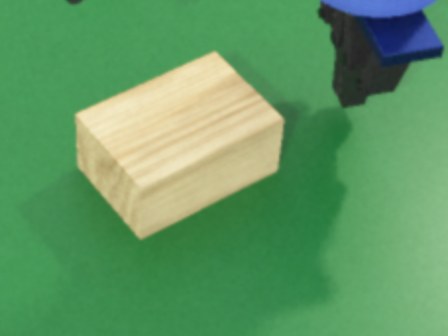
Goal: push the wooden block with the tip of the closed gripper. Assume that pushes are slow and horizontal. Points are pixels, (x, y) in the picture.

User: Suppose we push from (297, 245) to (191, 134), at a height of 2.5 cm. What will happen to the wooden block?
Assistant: It slides along with almost no turn.
